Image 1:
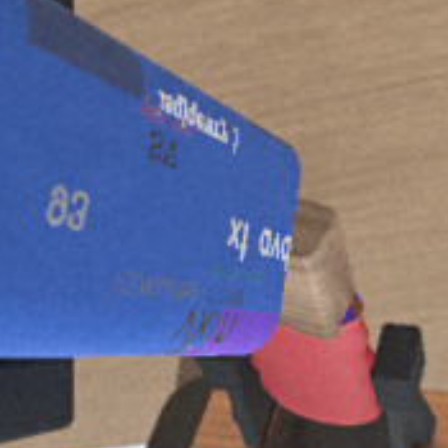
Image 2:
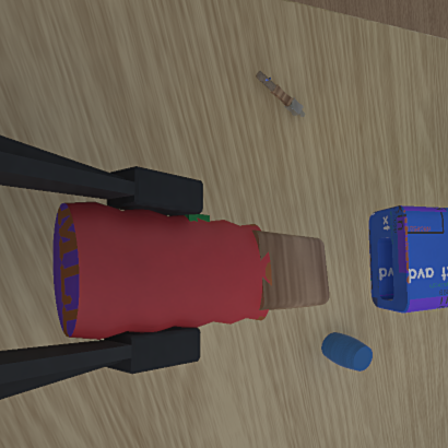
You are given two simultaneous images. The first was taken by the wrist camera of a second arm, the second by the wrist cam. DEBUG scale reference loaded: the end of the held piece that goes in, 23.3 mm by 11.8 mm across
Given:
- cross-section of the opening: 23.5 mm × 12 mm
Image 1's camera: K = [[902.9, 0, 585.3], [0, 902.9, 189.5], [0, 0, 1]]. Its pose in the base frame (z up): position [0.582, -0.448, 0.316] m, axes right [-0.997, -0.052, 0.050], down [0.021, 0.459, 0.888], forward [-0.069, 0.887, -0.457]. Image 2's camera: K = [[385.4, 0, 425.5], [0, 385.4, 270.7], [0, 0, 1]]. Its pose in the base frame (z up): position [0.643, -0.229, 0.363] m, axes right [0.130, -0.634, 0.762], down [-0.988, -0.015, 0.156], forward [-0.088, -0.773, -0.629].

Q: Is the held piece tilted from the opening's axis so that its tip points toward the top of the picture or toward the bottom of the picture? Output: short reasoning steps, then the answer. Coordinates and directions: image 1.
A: Tip at (263, 218)
50 mm back along its center line: (312, 359)
If it were straight, that would be at (353, 250)
The difference has a component of 114.7 px toward the bottom of the picture
At about 4.71 px/mm, that's 114.7 / 4.71 = 24.4 mm
Its tail end leans asin(24.4 / 50) = 29° that way, so its tip points toward the top of the picture
Answer: up
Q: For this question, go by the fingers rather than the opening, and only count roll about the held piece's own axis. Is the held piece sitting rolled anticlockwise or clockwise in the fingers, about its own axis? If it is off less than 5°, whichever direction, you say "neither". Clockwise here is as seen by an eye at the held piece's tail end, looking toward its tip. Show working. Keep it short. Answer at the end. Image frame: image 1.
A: Across its tip, its midline runs from (202, 202) to (325, 233)
Square in the fingers, that would run from (197, 210) to (328, 225)
So it's rolled about 9° anticlockwise
Answer: anticlockwise
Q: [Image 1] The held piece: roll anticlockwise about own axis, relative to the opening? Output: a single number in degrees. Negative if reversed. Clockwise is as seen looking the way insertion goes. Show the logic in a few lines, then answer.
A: Across its tip, its midline runs from (202, 202) to (325, 233)
Matched to the opening, that would run from (197, 210) to (328, 225)
So it's rolled about 9° anticlockwise
Answer: 9
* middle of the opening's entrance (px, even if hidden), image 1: (184, 229)
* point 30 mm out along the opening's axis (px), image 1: (269, 252)
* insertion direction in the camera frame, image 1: [-0.05, -0.18, -0.98]
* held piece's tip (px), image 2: (314, 272)
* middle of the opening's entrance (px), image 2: (385, 268)
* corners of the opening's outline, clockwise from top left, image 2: (377, 238), (391, 236), (394, 301), (379, 298)
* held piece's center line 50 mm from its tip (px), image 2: (162, 270)
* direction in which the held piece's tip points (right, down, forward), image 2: [0.47, 0.01, 0.88]
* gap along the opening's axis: 25.1 mm
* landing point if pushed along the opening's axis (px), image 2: (379, 269)
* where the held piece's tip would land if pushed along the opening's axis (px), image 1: (191, 192)
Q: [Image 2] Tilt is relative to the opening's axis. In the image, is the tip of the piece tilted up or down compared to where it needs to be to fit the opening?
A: down
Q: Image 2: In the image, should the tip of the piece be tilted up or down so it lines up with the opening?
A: up
